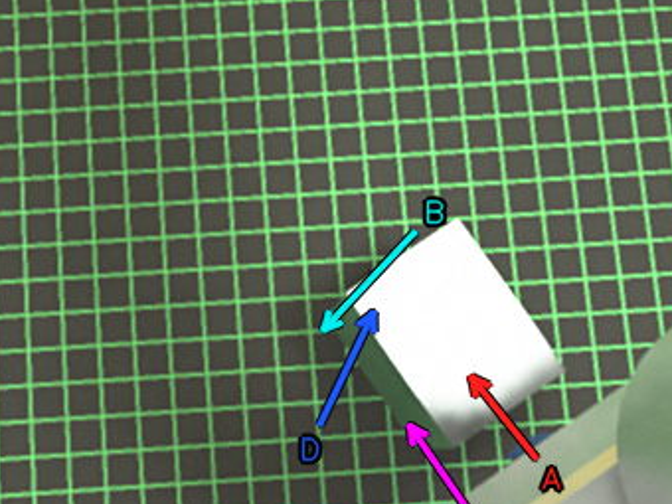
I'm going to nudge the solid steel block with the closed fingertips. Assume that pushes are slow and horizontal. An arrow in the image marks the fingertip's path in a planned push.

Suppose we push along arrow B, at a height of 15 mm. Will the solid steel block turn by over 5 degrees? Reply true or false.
true
